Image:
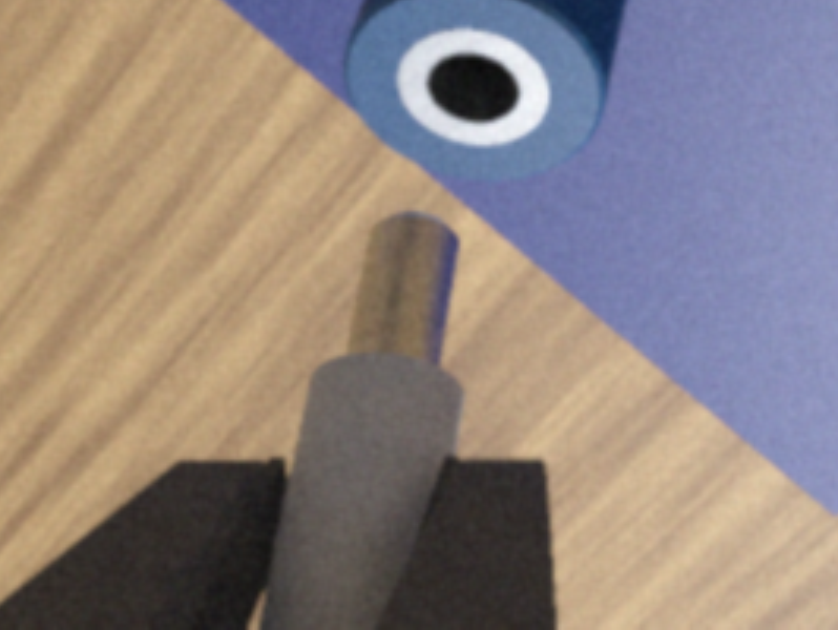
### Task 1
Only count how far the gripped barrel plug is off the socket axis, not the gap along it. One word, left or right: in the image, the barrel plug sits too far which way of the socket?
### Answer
left

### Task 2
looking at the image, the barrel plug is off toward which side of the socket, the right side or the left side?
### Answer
the left side

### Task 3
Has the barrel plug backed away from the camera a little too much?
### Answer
Yes

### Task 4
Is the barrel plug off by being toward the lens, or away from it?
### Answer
Away from the lens, 0.9 mm.

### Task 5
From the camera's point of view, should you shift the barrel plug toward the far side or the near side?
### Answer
The near side

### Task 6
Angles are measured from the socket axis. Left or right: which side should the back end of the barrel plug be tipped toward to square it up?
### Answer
Left

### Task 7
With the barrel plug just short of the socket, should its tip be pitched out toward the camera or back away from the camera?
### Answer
Back away from the camera

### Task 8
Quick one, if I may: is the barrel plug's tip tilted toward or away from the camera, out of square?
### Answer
Toward

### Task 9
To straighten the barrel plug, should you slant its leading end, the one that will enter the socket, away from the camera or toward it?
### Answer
away
